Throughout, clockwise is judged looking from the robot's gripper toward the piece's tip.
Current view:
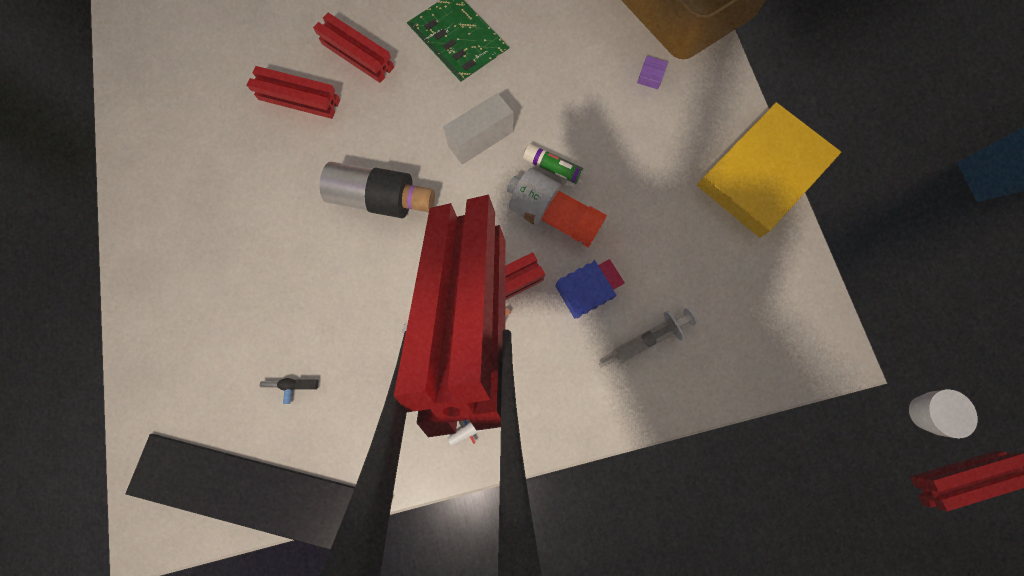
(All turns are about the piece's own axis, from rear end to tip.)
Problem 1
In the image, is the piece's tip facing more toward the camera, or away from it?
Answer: Away
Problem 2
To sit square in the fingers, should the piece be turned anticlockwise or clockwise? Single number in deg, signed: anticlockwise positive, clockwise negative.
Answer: -15
